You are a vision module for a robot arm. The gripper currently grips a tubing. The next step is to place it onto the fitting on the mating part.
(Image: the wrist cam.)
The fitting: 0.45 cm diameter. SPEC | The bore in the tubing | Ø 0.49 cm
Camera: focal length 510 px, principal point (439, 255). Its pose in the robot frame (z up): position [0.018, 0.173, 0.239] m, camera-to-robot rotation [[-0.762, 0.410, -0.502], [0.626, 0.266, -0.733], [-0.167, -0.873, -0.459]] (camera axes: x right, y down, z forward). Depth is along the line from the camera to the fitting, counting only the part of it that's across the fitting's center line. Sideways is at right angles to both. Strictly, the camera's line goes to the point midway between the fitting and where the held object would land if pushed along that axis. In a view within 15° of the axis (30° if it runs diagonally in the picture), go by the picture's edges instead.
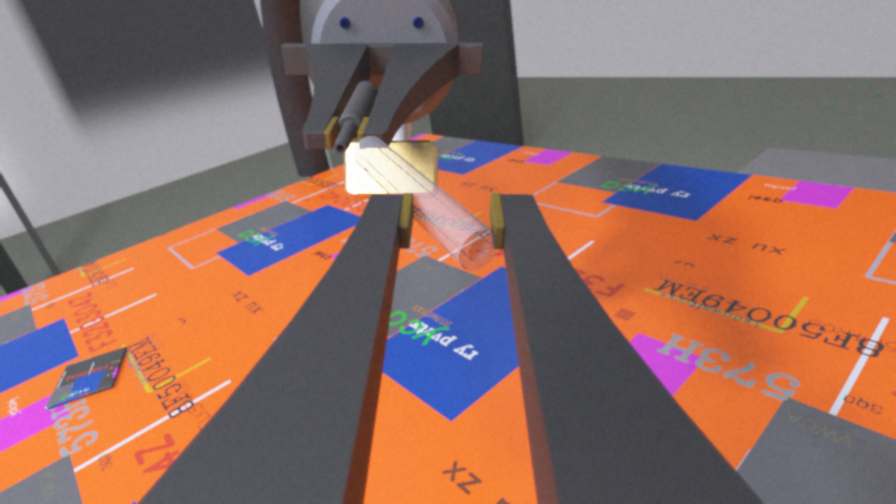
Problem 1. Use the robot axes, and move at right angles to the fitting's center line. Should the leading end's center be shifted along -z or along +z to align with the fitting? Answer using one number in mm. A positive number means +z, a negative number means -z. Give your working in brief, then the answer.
Move right ≈ -7.7 mm, along [-0.65, 0.49, -0.58]
Move farther from the camera ≈ 8.1 mm, along [0.38, -0.45, -0.81]
z: -7.7 × -0.58 + 8.1 × -0.81 = -2.1 mm
Final answer: -2.1
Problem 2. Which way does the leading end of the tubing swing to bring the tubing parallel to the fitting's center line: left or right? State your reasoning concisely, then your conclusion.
Leading end at (369, 151)
50 mm back along its center line: (465, 238)
If it were straight, that would be at (333, 255)
The difference has a component of 116.3 px right
At about 5.08 px/mm, that's 116.3 / 5.08 = 22.9 mm
Its tail end leans asin(22.9 / 50) = 27° that way, so its leading end points left
Final answer: Right
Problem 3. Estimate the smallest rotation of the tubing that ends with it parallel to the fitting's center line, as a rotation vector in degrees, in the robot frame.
[2, -6, -30]
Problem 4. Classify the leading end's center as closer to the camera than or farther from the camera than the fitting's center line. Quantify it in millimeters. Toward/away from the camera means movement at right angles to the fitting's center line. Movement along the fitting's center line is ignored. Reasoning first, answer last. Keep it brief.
Leading end at (369, 151), fitting at (340, 148)
Gap along the axis ≈ 11.9 mm
Pushed straight on, it lands at (374, 135)
Its miss has a component of 25.5 px closer to the camera
Scale that way ≈ 3.16 px/mm
Offset = 25.5 / 3.16 = 8.1 mm
Final answer: Closer, 8.1 mm
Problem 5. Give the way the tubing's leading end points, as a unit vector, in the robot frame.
[-0.19, -0.96, 0.18]
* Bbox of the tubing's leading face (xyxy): [353, 135, 384, 167]
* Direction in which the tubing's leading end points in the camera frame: [-0.49, -0.49, 0.72]
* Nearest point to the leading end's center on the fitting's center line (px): (332, 165)
